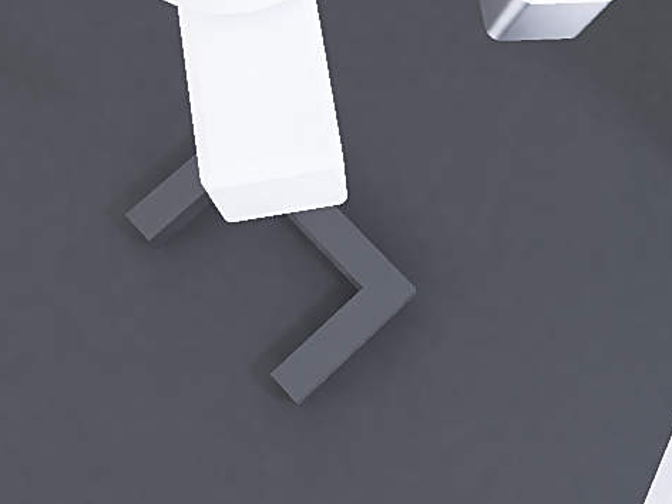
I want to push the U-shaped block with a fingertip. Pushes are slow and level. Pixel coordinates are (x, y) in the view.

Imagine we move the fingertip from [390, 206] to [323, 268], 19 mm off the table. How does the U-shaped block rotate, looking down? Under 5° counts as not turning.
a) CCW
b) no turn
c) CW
c
